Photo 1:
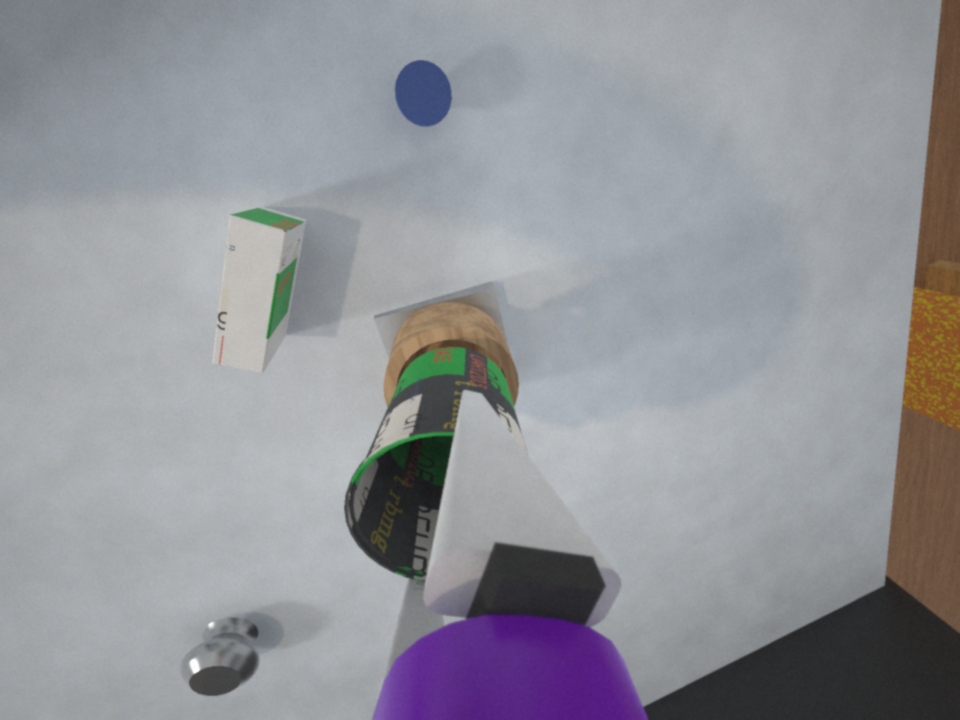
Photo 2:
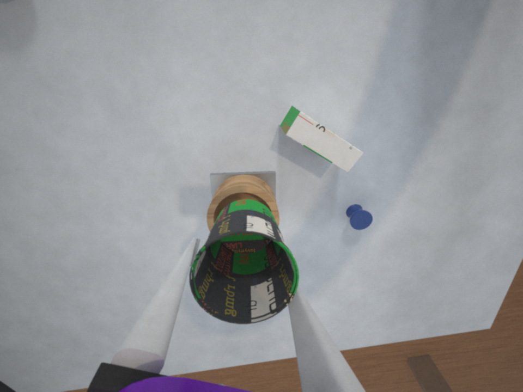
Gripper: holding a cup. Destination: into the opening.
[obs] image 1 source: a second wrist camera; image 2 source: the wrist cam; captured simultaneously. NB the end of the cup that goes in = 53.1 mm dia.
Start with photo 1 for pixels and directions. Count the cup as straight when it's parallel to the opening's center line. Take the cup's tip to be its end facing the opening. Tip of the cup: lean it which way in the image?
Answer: Left
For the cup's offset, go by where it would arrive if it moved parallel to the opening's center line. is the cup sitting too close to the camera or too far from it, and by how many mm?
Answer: too close to the camera, 3.1 mm
